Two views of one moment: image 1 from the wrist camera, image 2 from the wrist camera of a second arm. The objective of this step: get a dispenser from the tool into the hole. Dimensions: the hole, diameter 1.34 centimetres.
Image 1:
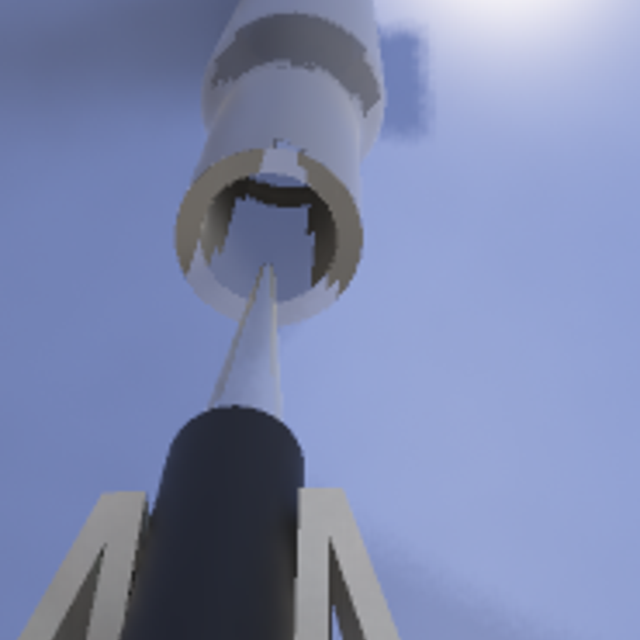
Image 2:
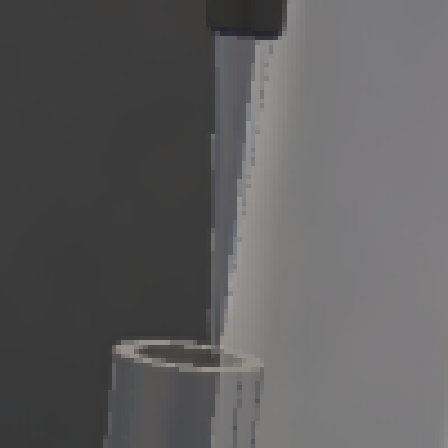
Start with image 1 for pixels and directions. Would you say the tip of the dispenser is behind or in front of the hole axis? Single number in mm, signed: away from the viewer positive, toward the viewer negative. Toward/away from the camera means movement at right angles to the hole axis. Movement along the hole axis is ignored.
3.3

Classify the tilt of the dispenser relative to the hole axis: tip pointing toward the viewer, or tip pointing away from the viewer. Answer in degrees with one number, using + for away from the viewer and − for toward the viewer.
0

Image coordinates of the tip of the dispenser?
[266, 270]

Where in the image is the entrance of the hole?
[268, 238]

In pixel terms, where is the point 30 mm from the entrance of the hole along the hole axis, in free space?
[247, 362]

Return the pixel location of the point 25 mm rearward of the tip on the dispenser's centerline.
[250, 377]

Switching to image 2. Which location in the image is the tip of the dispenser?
[213, 355]

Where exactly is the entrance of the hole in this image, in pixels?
[189, 356]

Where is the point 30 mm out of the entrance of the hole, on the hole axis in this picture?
[211, 112]

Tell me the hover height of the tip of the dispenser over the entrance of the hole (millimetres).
0.2

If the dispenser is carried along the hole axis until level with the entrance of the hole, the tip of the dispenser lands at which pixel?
[213, 356]

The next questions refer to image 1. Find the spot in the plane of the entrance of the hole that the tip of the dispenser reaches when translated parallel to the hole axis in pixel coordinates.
[267, 270]
